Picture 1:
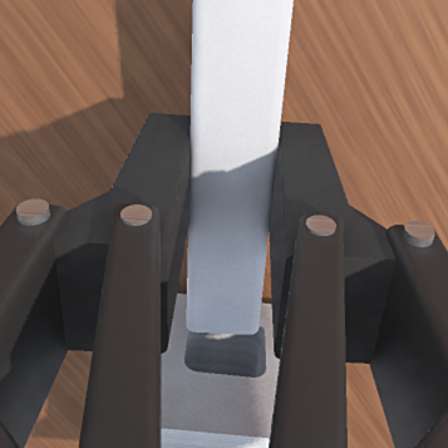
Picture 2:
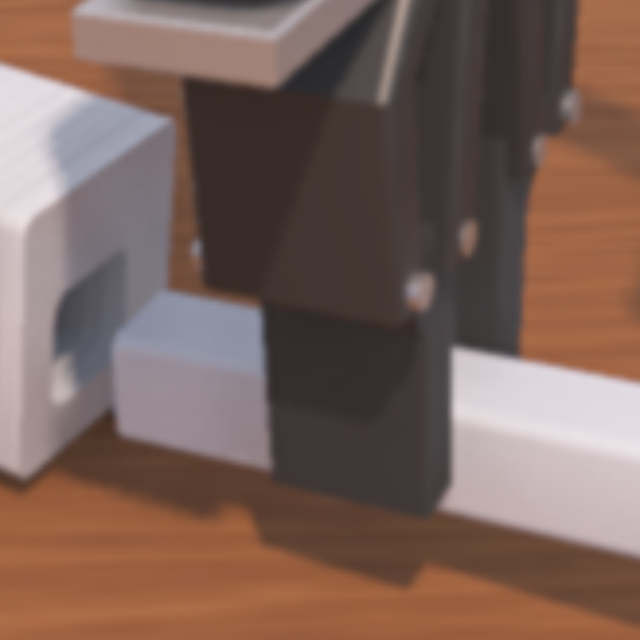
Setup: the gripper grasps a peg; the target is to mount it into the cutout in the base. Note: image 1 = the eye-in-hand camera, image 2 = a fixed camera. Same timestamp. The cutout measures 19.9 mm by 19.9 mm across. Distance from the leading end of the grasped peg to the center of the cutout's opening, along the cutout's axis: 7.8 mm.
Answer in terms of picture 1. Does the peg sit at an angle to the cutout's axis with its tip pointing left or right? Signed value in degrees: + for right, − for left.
4

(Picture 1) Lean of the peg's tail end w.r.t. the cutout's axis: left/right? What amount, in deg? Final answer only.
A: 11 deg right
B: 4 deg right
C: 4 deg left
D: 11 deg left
C

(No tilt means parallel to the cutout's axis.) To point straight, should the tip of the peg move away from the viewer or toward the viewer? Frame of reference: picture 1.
toward

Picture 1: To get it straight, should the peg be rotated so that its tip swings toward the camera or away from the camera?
Toward the camera

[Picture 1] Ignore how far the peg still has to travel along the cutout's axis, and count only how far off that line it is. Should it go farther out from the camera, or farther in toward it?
Farther in toward the camera, 3.9 mm.

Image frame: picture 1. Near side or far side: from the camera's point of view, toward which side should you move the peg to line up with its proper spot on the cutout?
Near side

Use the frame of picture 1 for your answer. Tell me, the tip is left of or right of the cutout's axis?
Left

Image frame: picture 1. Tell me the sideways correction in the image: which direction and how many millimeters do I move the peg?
Right, 2.2 mm

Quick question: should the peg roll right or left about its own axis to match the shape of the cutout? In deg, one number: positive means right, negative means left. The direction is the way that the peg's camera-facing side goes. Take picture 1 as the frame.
0
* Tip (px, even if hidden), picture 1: (223, 308)
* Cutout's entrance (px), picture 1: (226, 344)
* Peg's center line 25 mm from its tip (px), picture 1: (228, 228)
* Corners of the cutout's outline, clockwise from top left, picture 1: (190, 314), (264, 322), (266, 379), (182, 370)
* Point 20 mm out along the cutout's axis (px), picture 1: (237, 278)
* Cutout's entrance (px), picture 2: (90, 327)
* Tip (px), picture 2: (139, 361)
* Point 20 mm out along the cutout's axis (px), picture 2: (205, 371)
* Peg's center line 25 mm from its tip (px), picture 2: (294, 395)
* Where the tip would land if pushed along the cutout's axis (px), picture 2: (96, 344)
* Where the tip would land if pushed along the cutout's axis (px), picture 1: (219, 333)
